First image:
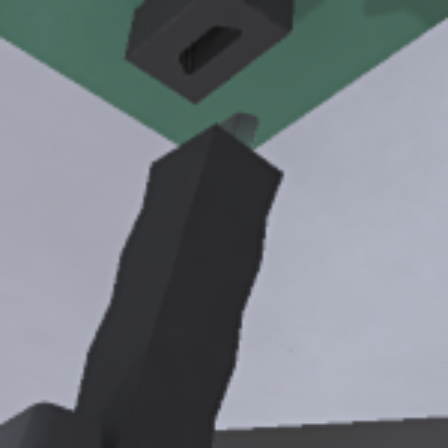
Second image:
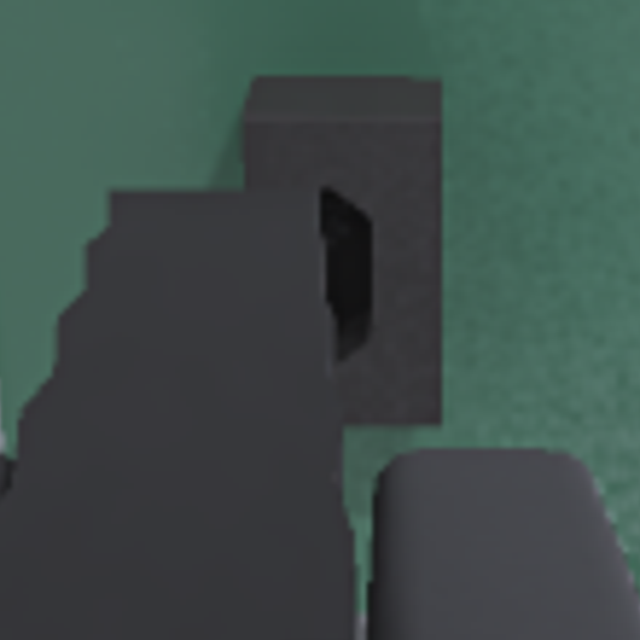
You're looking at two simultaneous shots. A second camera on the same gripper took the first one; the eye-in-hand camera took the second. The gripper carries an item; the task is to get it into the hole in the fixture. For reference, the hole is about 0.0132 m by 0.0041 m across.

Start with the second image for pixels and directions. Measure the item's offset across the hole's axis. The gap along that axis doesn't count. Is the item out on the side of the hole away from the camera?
No
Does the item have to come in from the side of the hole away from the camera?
No
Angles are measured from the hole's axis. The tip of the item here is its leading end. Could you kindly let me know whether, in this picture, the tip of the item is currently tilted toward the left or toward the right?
The tip is tilted toward the left.
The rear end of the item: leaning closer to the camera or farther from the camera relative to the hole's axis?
Closer
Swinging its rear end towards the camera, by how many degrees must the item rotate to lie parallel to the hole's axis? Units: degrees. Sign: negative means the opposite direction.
-7
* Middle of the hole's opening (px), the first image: [206, 48]
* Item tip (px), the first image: [229, 125]
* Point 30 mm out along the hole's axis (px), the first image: [181, 205]
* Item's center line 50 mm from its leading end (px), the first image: [142, 421]
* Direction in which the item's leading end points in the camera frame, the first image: [0.15, -0.84, 0.52]
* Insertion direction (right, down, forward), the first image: [0.02, -0.84, 0.55]
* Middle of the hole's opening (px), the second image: [344, 279]
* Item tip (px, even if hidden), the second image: [222, 285]
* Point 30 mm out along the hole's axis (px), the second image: [322, 446]
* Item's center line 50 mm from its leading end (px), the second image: [196, 533]
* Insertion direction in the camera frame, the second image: [-0.01, -0.50, 0.87]
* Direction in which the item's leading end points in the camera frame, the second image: [-0.08, -0.40, 0.91]
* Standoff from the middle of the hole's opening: 8.9 mm
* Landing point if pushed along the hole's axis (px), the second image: [233, 244]
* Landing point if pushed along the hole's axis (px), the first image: [235, 82]
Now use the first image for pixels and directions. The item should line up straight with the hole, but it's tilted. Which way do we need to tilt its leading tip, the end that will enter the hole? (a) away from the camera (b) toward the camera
a
